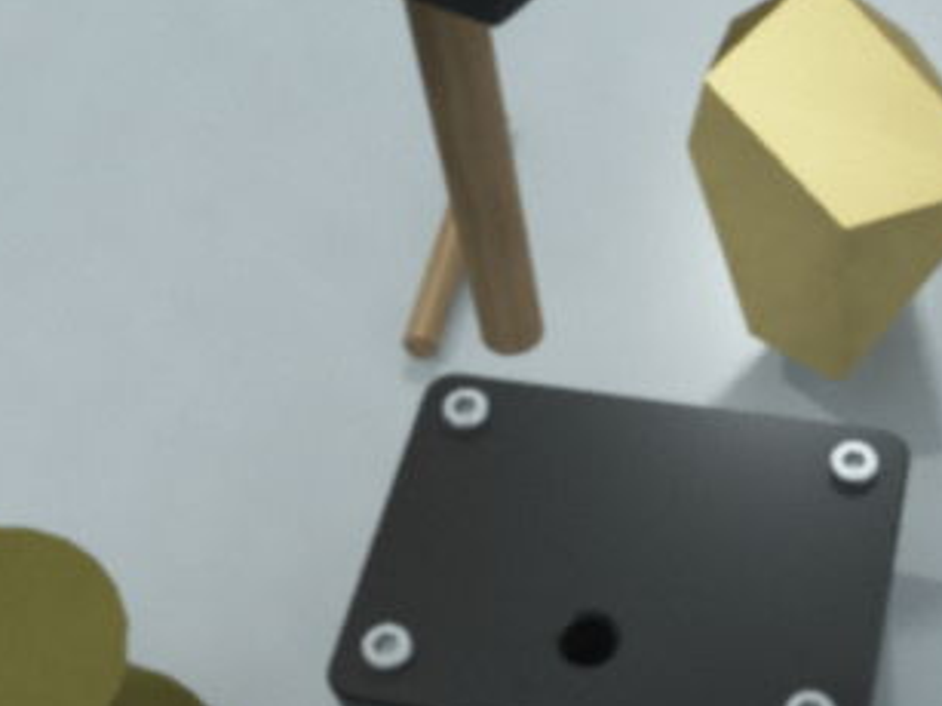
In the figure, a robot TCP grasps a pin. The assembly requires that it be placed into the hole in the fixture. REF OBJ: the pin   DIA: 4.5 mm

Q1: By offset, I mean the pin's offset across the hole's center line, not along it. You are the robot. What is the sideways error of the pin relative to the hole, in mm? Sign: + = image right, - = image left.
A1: -1 mm

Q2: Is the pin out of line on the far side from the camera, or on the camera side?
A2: On the far side from the camera, 1 mm.

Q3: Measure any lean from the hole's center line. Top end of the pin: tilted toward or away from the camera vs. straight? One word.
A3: away
